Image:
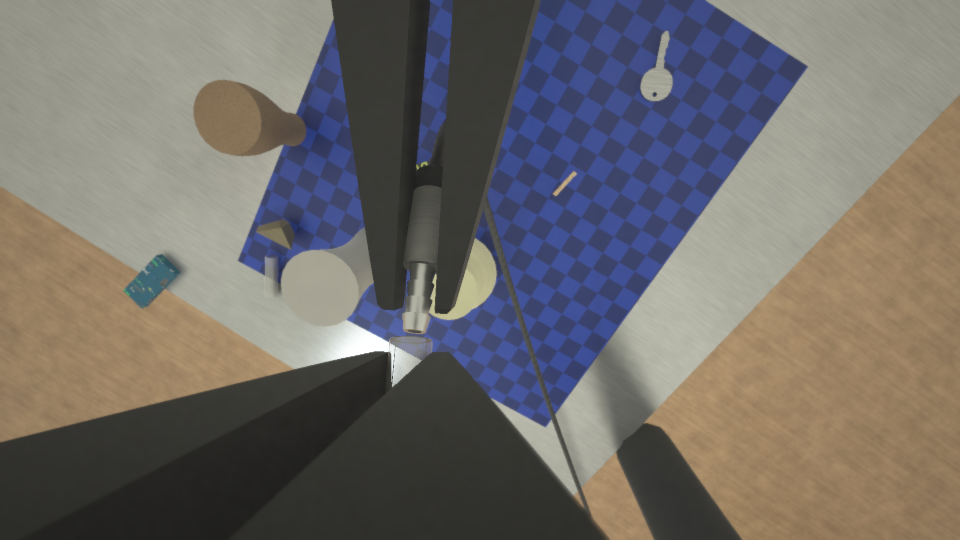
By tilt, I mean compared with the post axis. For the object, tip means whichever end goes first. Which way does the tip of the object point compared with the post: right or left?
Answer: Left
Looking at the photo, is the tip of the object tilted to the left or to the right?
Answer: To the left.
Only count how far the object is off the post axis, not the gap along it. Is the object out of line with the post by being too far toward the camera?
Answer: Yes
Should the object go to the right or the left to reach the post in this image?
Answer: The right
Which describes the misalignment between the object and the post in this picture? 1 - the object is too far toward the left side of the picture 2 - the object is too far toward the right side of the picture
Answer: 1
